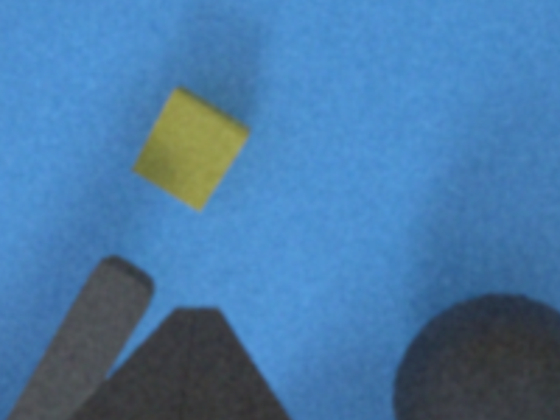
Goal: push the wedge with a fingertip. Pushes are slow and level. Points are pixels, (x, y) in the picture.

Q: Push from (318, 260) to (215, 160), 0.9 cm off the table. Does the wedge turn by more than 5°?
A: No
